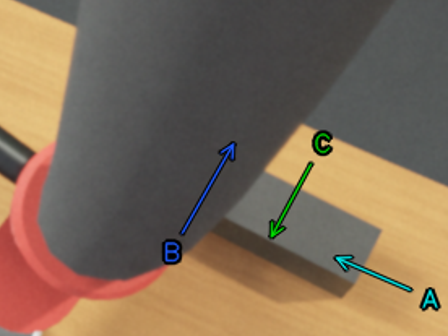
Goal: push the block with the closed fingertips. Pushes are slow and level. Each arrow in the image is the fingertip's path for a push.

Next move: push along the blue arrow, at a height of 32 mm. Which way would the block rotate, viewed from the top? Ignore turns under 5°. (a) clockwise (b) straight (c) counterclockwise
a
